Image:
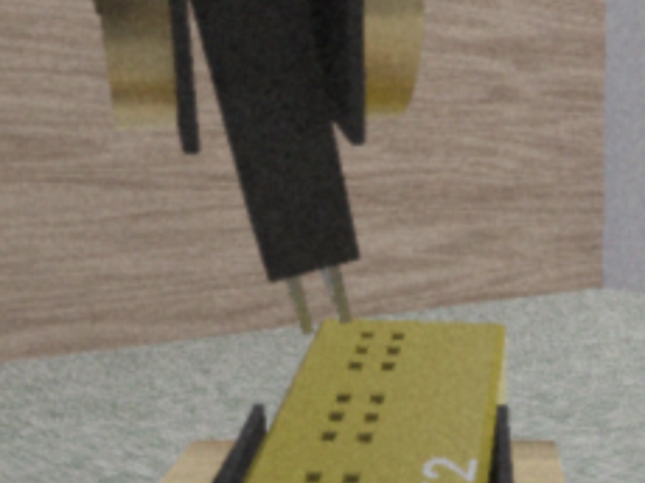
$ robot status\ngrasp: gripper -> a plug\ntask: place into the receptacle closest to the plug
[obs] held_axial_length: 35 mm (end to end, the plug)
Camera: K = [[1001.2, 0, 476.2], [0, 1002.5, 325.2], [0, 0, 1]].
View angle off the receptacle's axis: 57.6 degrees
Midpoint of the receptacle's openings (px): (352, 417)
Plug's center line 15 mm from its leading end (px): (283, 159)
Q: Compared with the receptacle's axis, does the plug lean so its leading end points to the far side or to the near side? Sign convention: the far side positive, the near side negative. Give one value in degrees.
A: +5.0
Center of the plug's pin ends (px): (319, 307)
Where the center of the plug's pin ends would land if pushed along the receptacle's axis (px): (329, 418)
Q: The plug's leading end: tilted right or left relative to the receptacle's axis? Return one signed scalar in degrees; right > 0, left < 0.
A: +7.0
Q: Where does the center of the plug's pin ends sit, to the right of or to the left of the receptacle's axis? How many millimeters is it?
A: 2.2 mm left
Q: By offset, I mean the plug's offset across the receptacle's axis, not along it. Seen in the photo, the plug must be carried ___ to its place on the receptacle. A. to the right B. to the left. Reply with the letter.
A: A
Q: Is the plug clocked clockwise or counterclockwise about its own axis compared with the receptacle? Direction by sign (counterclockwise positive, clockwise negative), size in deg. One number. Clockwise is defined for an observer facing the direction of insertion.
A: +22.9
